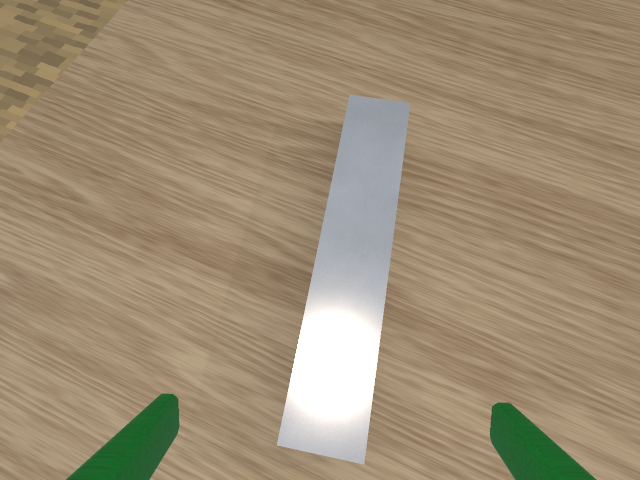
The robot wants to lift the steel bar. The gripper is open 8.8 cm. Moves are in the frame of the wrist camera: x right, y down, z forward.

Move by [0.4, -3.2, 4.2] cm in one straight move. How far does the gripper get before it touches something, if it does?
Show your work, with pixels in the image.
Path of the gripper's tip: [333, 417] to [340, 286]
Height above the table: 10.8 cm to 8.1 cm
Nothing is in the way.
Answer: All the way
